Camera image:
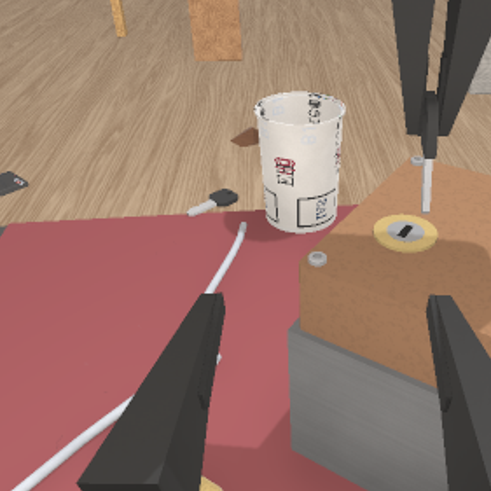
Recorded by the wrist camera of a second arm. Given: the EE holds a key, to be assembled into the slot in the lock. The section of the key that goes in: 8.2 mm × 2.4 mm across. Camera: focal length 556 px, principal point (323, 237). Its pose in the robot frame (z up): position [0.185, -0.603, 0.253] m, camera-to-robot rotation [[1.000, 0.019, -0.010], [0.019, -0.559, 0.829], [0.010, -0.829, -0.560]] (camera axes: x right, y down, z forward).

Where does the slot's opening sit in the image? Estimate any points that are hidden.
(405, 231)
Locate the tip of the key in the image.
(424, 212)
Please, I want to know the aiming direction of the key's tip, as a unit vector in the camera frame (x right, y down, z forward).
[0.06, 0.83, 0.56]
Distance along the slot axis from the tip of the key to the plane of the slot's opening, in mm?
9.9 mm
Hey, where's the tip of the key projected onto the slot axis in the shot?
(407, 208)
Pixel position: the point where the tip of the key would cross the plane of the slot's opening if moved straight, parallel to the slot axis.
(421, 235)
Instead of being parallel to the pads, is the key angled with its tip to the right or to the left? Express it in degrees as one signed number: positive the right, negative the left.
+3
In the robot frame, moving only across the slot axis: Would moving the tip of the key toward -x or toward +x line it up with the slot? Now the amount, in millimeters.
-x, 5.9 mm
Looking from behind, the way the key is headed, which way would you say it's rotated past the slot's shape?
Counterclockwise.
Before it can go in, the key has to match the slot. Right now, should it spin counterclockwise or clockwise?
clockwise
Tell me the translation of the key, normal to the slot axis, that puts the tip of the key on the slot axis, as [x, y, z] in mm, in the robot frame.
[-5.9, 2.4, 0.0]
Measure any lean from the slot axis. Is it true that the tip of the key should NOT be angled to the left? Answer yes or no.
no
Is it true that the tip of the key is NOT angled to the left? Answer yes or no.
yes
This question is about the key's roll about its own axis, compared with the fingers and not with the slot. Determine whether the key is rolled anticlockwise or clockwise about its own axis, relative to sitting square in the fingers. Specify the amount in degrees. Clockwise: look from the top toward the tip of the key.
Can't tell exactly from this view: probably between 9 degrees clockwise and 26 degrees anticlockwise. A closer look or another angle would help.
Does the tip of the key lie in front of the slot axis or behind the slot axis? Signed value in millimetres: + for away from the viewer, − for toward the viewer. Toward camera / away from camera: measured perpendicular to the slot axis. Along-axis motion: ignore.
-1.3
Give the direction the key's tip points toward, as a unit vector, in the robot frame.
[0.07, 0.00, -1.00]
